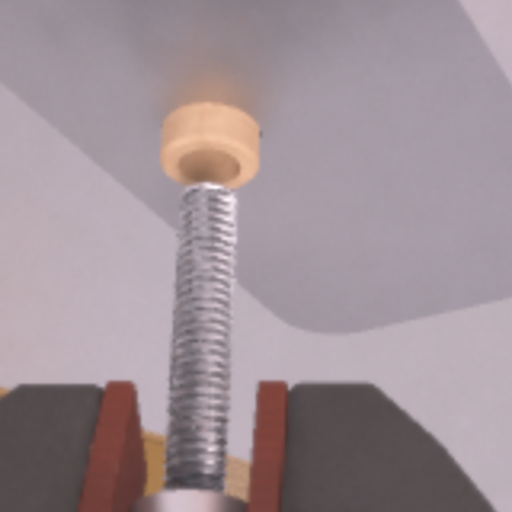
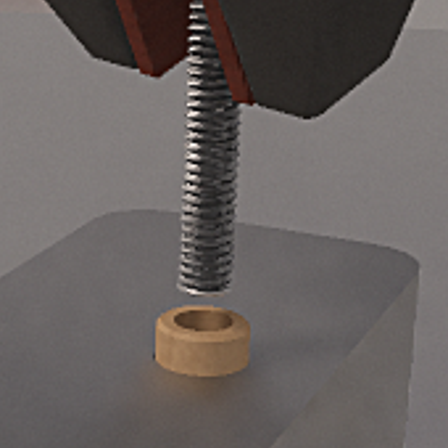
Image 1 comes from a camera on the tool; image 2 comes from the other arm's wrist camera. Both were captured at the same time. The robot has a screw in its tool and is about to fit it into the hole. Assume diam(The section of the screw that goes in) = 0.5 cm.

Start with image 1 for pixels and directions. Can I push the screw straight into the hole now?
Yes. It's lined up and straight, so guide it straight in.
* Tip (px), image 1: (209, 197)
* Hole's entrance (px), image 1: (209, 167)
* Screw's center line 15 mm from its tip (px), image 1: (201, 356)
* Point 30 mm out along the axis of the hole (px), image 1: (191, 498)
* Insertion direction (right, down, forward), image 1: [-0.01, -0.90, 0.44]
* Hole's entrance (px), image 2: (203, 320)
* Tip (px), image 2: (204, 288)
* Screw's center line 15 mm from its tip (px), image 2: (212, 123)
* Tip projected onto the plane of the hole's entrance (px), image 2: (203, 320)
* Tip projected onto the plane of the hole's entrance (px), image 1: (210, 167)
